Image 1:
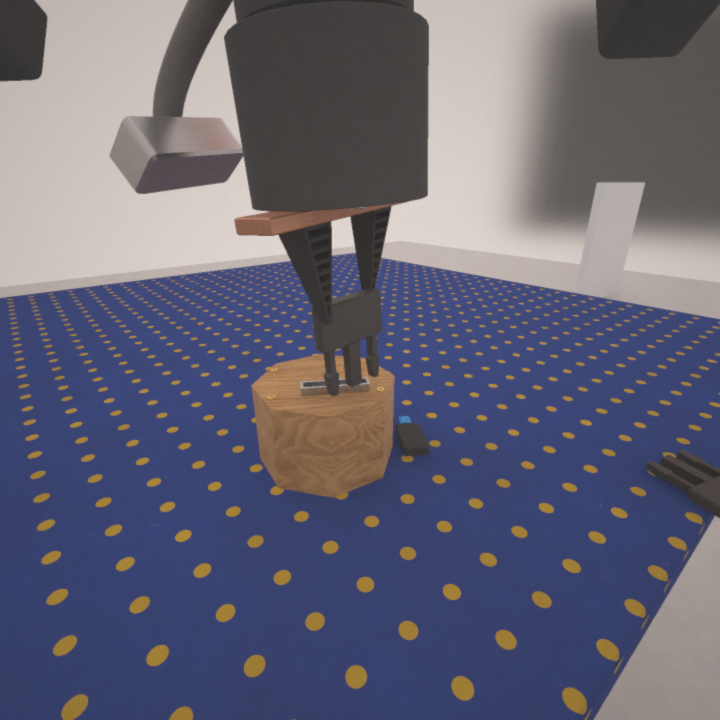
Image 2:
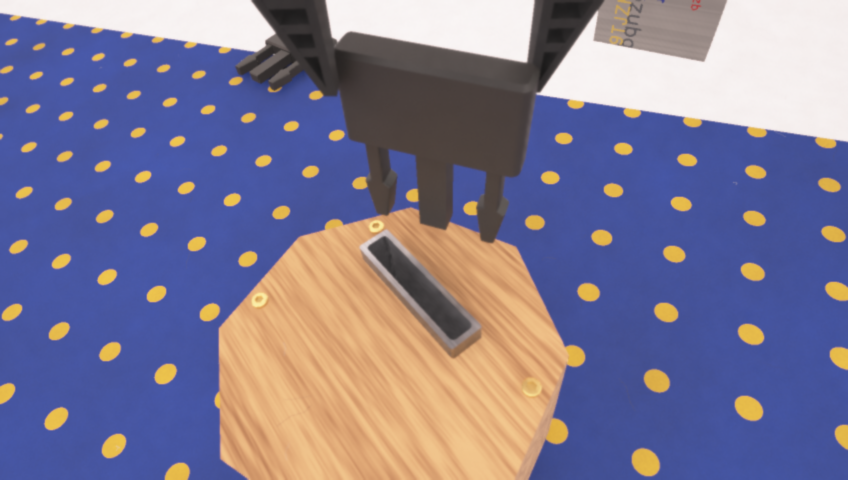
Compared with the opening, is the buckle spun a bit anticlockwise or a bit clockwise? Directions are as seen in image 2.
anticlockwise

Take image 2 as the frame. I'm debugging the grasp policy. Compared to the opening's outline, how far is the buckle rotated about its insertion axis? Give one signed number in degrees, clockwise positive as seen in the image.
-33°

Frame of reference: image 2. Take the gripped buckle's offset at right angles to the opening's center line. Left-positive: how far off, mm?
-7.8 mm

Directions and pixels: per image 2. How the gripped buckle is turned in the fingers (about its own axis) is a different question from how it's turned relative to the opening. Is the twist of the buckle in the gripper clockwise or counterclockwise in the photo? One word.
clockwise

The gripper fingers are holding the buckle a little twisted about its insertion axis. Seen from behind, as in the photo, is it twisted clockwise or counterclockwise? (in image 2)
Clockwise

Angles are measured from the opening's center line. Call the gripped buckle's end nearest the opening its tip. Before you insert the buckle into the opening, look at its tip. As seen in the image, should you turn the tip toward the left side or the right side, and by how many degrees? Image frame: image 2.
The right side, 3 degrees

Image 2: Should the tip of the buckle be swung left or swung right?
It should be swung right.

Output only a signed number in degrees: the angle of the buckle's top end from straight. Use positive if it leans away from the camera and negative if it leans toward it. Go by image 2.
-2

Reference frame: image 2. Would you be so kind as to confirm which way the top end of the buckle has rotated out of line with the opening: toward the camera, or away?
Toward

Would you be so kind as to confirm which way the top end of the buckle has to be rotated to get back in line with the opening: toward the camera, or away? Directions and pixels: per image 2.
Away

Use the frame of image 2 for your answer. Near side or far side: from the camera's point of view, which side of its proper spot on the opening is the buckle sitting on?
Far side
